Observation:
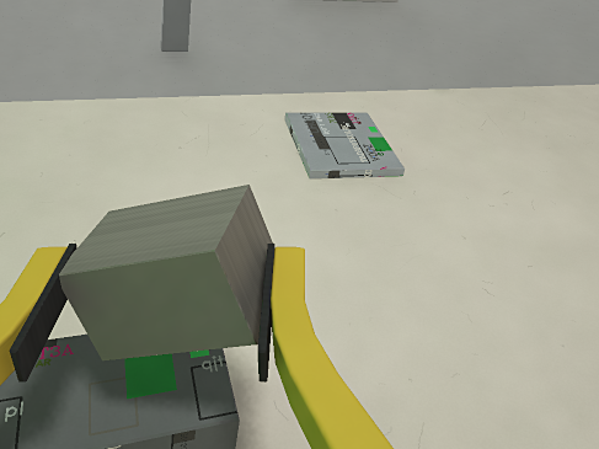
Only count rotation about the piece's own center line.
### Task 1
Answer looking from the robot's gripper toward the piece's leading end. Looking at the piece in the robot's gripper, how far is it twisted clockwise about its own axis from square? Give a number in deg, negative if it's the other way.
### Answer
-18
